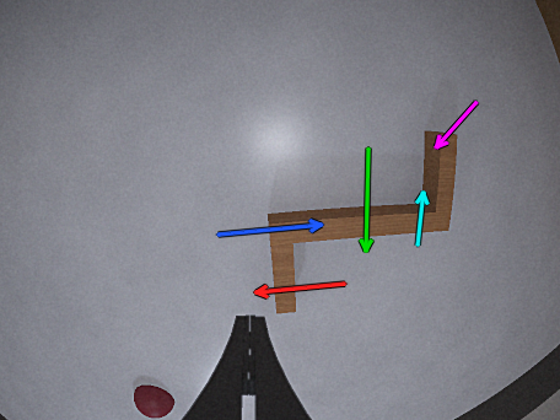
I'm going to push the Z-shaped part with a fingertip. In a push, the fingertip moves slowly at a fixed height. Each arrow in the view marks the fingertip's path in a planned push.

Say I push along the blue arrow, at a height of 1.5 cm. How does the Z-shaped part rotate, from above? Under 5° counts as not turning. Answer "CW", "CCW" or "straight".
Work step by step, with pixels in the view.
The push goes from (218, 234) to (320, 224).
In the view, it goes mostly right.
The center of mass is at (364, 221).
The push's line passes through the center of mass.
Pushing right, through the center of mass, slides it with almost no turn.
Answer: straight
